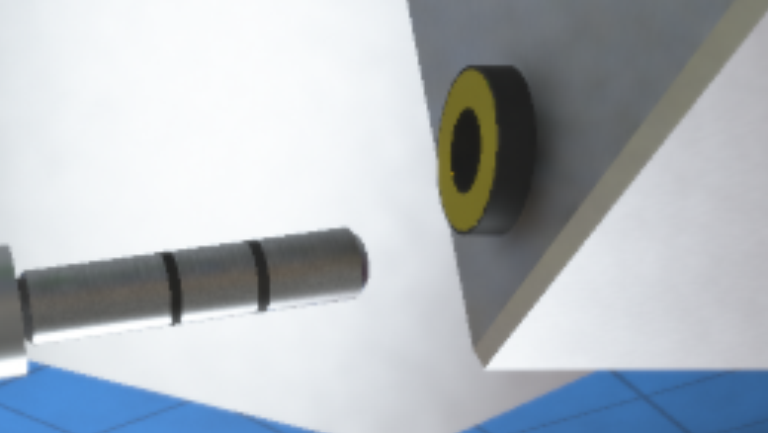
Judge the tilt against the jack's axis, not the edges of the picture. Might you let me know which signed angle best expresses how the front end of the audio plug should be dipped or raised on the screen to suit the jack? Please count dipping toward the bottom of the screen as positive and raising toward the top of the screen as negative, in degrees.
+8°
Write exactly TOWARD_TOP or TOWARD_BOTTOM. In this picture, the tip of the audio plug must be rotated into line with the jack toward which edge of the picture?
TOWARD_BOTTOM
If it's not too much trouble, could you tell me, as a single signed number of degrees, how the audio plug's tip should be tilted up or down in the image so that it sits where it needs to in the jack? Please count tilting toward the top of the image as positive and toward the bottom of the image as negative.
-8°
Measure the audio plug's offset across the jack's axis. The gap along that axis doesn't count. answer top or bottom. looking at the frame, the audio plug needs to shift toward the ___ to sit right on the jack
top
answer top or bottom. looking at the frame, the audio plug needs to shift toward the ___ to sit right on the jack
top
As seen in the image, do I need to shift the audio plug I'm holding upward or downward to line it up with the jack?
upward
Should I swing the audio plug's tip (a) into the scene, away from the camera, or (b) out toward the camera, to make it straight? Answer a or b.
b
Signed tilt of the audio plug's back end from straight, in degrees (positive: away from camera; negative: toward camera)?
-4°
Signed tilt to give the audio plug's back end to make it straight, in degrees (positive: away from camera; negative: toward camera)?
+4°
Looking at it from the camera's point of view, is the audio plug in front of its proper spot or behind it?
behind
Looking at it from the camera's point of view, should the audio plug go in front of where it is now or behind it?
front
